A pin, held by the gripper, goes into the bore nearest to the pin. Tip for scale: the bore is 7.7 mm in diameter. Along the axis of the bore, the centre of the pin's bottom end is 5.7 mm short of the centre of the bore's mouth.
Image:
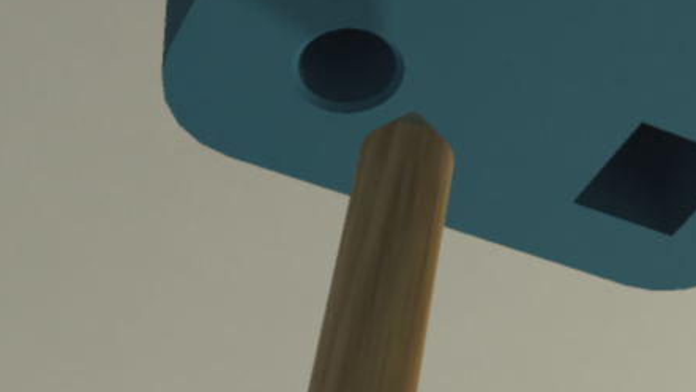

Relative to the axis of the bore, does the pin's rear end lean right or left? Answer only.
Left
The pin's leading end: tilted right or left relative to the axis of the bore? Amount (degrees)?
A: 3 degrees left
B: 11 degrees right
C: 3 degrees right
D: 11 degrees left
B
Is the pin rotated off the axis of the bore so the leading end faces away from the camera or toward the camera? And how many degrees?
Away, 1 degree
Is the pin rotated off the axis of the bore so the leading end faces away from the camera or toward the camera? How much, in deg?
Away, 1 degree
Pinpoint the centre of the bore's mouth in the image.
(347, 71)
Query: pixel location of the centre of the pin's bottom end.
(414, 119)
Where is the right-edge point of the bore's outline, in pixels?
(396, 67)
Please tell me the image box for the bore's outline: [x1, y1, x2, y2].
[298, 33, 396, 107]
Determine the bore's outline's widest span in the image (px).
99 px
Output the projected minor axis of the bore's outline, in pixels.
74 px
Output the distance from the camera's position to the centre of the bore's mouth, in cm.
12.3 cm
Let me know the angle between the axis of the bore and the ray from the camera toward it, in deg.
41 degrees
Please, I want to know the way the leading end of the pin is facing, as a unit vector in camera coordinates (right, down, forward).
[0.16, -0.74, 0.65]
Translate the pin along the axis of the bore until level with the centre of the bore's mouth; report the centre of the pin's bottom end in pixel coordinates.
(409, 69)
